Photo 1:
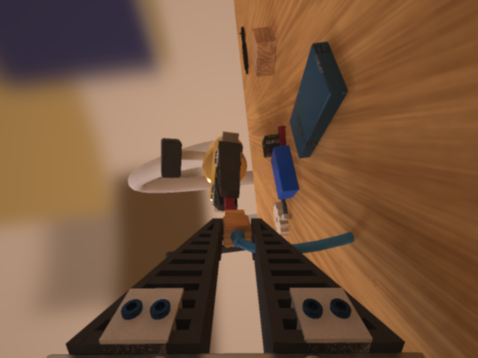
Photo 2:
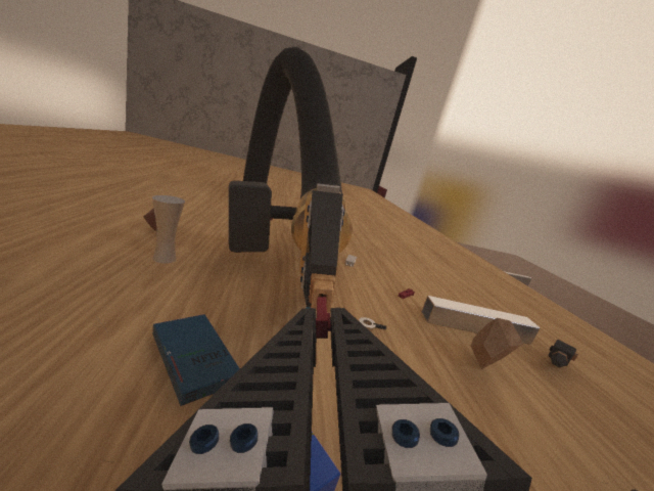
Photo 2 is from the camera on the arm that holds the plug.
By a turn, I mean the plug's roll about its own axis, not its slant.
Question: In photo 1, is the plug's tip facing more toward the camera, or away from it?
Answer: toward
